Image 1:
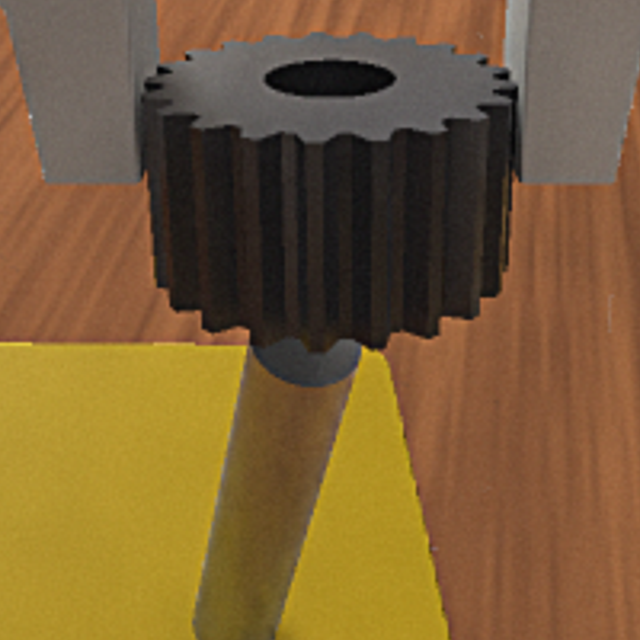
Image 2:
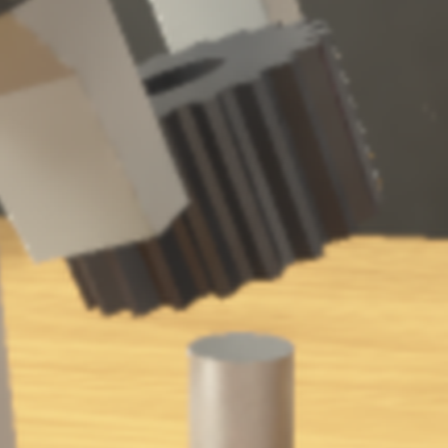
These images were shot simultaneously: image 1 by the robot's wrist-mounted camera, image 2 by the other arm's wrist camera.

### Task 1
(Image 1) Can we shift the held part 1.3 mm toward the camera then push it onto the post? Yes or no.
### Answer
No. Swing the held part's rear end 13° right and 16° toward the camera, pivoting on its bottom. Then make that move, and slide it straight on.
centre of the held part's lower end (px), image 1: (331,258)
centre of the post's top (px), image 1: (306,341)
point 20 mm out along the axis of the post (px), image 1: (339,210)
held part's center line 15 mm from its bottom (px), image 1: (330,125)
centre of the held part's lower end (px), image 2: (233,244)
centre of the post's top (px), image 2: (241,346)
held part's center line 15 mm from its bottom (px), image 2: (186,122)
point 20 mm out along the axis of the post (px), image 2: (240,178)
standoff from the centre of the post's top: 12.1 mm
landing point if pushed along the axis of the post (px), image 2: (234,344)
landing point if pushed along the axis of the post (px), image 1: (311,334)
